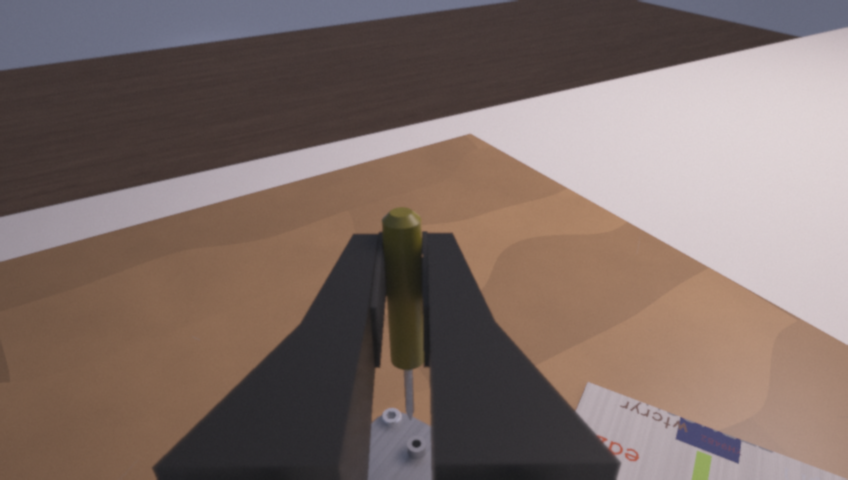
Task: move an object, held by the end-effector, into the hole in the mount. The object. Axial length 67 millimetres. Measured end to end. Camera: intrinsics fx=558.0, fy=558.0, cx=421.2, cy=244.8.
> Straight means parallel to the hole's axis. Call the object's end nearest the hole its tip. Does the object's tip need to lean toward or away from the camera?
It needs to lean away from the camera.
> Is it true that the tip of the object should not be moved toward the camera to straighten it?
Yes
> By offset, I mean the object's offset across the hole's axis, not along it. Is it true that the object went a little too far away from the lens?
Yes
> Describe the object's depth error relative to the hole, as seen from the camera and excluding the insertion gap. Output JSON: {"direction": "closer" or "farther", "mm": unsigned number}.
{"direction": "farther", "mm": 1.1}
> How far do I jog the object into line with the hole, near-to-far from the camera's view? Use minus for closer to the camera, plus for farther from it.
-1.1 mm
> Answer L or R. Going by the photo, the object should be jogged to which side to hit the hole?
R
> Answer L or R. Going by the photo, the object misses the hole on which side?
L
